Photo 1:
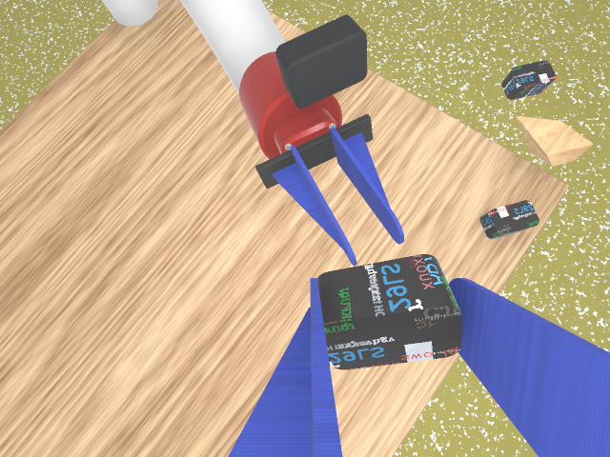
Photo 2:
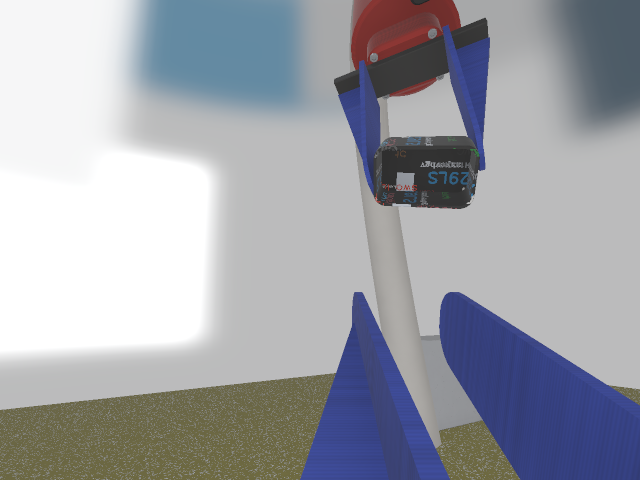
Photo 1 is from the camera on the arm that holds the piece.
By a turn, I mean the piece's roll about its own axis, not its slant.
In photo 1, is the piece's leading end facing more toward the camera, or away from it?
away
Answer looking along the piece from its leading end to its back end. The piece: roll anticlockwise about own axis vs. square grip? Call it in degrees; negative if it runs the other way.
-16
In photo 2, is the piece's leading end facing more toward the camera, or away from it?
toward
